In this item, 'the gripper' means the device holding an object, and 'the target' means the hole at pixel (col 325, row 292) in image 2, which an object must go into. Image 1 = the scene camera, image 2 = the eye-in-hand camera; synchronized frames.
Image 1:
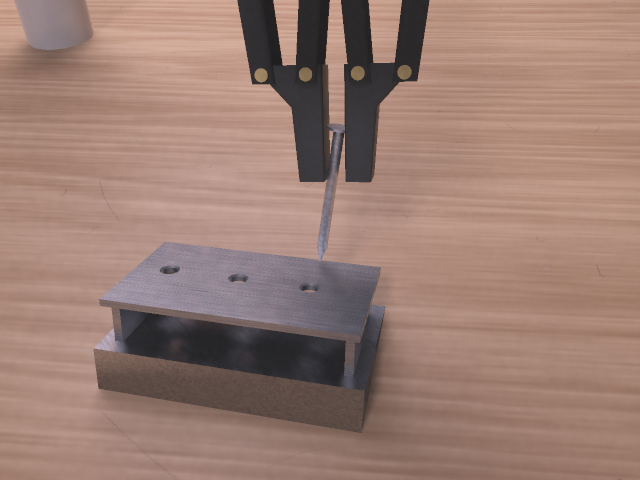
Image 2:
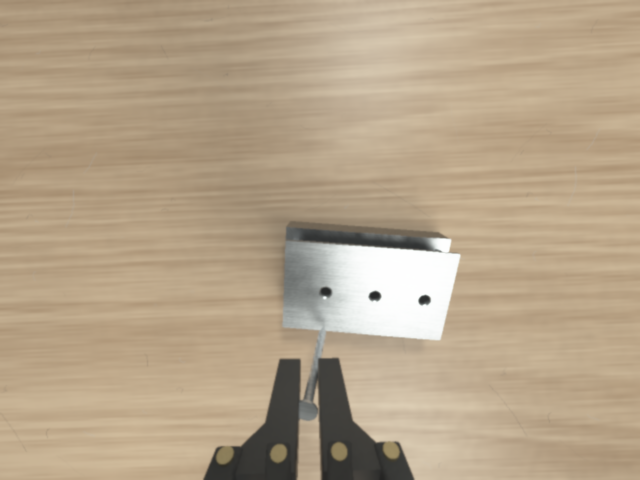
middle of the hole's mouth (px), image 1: (309, 287)
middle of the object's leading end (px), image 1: (320, 261)
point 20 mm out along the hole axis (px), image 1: (310, 235)
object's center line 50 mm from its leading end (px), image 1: (338, 133)
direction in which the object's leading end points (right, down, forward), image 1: [-0.13, 0.90, 0.41]
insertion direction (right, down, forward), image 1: [-0.03, 0.92, 0.39]
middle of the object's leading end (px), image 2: (323, 326)
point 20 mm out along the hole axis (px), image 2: (325, 312)
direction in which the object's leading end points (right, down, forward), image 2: [0.14, -0.27, 0.95]
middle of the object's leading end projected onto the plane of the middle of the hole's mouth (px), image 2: (323, 325)
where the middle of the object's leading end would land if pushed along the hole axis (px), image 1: (319, 263)

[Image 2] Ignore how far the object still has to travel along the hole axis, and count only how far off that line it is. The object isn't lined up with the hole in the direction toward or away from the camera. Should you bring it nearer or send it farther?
Nearer

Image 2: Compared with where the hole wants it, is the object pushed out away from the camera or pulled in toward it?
Pushed out

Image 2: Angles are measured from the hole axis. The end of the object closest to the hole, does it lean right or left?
It leans right.

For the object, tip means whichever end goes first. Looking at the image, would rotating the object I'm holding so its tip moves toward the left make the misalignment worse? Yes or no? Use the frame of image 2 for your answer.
No

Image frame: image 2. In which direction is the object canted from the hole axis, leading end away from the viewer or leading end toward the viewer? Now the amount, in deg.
0°
